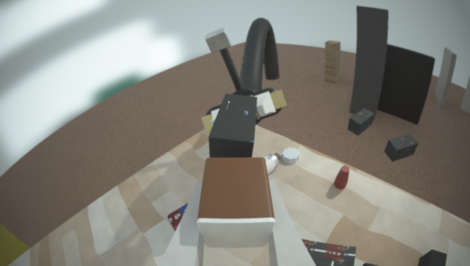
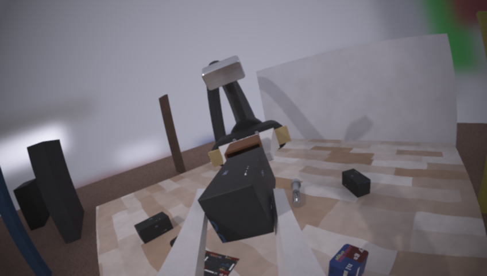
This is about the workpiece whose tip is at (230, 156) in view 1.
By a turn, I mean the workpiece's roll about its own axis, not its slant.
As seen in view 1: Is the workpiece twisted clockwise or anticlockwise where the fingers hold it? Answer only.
clockwise
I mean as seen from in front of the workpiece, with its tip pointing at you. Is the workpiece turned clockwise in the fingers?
yes
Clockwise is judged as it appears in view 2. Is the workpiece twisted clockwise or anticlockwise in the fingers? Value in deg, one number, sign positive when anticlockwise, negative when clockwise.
24
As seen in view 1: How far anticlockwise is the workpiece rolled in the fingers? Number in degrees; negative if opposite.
-24
